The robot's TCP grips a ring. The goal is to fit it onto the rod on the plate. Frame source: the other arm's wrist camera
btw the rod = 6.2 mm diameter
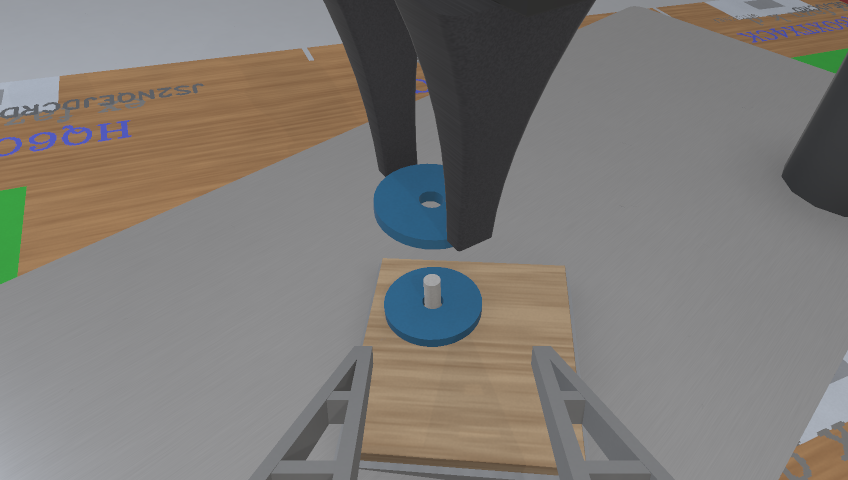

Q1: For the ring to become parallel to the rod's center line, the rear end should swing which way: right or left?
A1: Left

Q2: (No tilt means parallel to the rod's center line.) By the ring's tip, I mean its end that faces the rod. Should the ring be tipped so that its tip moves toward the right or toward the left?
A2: Its tip should move toward the right.

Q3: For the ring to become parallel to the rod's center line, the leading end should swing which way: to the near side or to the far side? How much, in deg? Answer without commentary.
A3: Near side, 4°

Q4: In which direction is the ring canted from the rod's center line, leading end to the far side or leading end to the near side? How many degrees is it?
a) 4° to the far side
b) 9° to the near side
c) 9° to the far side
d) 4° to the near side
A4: a

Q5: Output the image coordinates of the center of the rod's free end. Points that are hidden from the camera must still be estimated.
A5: [431, 280]

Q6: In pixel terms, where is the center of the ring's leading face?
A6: [430, 209]

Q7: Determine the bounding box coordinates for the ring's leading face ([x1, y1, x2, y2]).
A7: [373, 173, 486, 250]

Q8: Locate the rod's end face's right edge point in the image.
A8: [440, 279]

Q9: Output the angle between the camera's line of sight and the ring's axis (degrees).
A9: 48°

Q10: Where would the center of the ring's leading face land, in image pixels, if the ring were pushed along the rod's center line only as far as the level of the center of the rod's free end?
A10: [433, 279]
